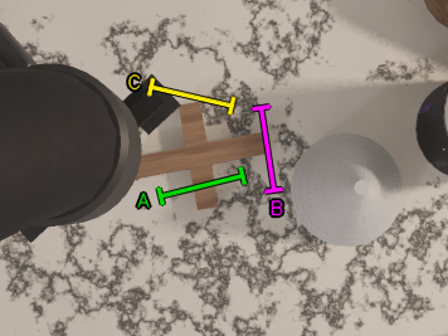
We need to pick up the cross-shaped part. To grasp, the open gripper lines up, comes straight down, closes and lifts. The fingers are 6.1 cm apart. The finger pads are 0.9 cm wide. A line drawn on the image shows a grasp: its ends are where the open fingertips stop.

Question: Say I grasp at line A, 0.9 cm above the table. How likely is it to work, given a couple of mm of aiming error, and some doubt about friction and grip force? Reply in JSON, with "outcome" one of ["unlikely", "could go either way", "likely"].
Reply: {"outcome": "likely"}
